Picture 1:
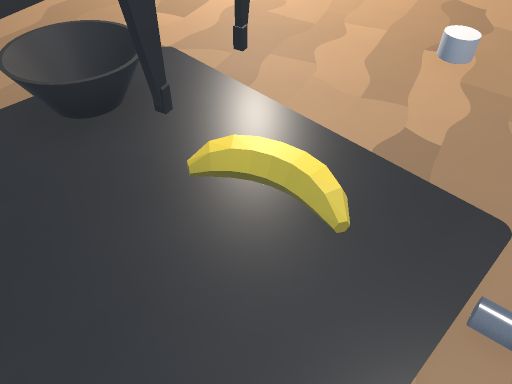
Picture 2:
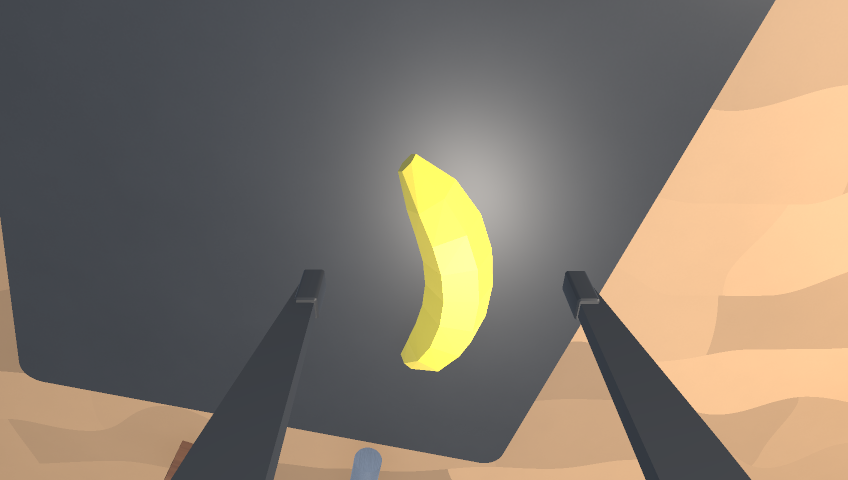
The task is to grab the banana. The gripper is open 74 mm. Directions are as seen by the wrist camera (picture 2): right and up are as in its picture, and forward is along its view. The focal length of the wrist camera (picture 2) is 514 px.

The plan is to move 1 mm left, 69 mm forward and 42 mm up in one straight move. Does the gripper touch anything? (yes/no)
yes

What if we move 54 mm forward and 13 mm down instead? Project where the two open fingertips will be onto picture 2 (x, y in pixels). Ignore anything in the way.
[350, 301] and [528, 301]

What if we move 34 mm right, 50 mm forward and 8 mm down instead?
[433, 289] and [614, 290]

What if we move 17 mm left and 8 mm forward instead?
[277, 276] and [503, 278]

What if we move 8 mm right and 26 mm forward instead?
[361, 273] and [566, 274]

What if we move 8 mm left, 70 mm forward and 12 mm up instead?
[337, 239] and [502, 240]

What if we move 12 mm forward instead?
[332, 276] and [553, 277]

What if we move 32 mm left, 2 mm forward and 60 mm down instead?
[225, 468] and [460, 468]
